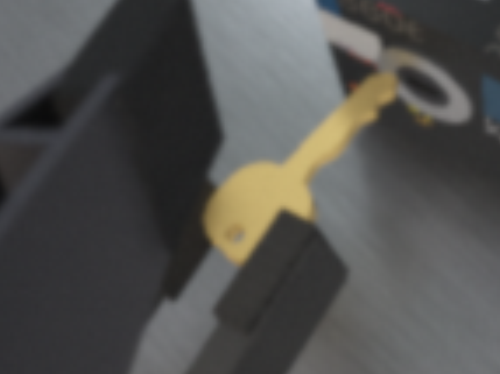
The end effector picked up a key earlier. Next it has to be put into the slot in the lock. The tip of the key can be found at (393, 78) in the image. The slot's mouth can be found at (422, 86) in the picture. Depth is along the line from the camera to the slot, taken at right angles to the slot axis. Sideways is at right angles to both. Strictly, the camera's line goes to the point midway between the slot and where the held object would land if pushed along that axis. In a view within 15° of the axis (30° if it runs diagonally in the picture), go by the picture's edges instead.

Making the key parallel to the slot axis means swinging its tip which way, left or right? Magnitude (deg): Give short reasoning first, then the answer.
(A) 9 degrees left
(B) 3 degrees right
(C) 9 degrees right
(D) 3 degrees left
Tip at (393, 78)
30 mm back along its center line: (292, 181)
If it were straight, that would be at (312, 195)
The difference has a component of 24.4 px left
At about 5.17 px/mm, that's 24.4 / 5.17 = 4.7 mm
Its tail end leans asin(4.7 / 30) = 9° that way, so its tip points right
Final answer: A

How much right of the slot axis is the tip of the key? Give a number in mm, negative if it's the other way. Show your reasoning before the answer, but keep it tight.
Tip at (393, 78), slot at (422, 86)
Gap along the axis ≈ 1.2 mm
Pushed straight in, it lands at (396, 73)
Its miss has a component of 29.0 px left
Scale that way ≈ 4.91 px/mm
Offset = 29.0 / 4.91 = 5.9 mm
Final answer: -5.9
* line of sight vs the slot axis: 66 degrees
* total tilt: 10 degrees
